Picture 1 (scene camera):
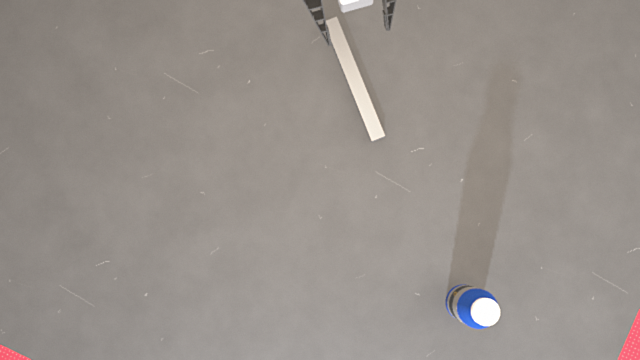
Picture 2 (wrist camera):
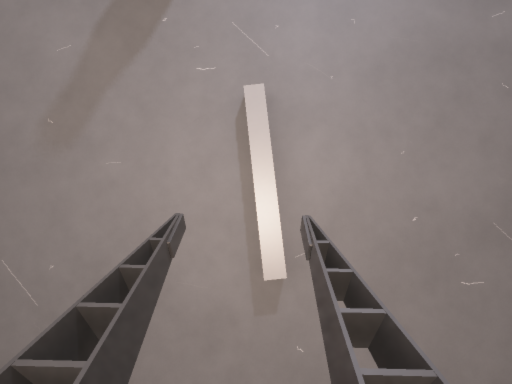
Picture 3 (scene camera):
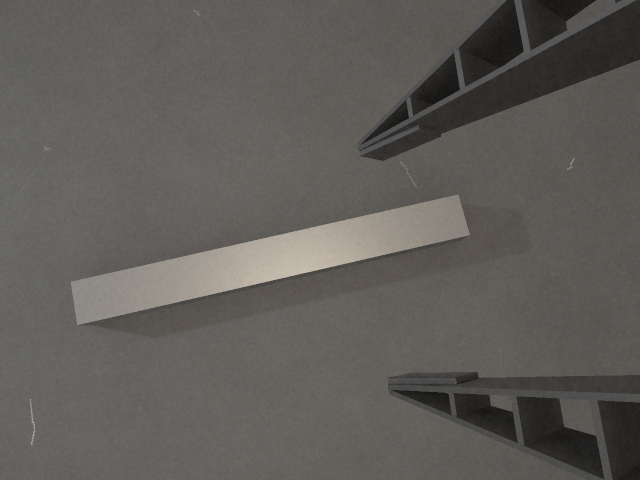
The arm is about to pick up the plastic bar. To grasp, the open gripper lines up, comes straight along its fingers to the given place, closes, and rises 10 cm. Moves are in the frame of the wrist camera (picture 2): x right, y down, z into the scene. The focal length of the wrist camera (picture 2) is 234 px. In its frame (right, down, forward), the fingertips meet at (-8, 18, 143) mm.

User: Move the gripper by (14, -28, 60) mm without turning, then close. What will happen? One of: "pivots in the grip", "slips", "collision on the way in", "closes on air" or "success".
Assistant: success

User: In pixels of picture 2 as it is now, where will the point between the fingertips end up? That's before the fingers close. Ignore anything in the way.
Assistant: (262, 180)

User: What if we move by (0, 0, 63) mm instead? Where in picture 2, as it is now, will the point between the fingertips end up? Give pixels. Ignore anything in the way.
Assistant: (246, 212)

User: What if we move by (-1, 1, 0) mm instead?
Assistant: (241, 223)

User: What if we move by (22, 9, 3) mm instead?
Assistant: (277, 235)

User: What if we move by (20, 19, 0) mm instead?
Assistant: (275, 252)

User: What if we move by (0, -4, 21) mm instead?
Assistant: (244, 211)

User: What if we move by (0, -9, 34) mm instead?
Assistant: (245, 203)

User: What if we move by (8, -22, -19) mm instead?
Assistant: (255, 185)
